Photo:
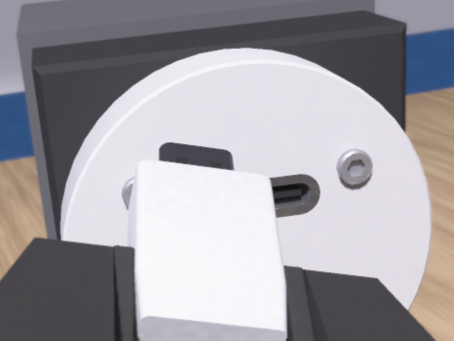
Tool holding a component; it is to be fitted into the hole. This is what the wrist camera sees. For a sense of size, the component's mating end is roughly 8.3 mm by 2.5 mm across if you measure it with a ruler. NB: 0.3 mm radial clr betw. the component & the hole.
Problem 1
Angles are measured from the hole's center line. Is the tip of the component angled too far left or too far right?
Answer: Too far right
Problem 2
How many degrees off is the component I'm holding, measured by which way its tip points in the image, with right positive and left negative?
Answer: 6°
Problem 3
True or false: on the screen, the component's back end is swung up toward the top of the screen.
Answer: False
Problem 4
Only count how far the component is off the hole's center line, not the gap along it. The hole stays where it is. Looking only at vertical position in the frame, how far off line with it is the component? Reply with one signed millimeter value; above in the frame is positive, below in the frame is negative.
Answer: +9.6 mm
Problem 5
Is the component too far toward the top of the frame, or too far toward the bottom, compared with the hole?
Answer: Too far toward the top
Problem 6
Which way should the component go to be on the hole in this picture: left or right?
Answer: right
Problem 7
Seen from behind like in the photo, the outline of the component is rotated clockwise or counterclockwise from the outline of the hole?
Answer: clockwise
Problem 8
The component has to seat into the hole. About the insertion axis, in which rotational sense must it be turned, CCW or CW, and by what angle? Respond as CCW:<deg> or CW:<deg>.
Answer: CCW:14
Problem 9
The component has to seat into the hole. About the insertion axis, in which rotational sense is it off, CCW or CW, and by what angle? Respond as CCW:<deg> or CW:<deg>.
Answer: CW:14
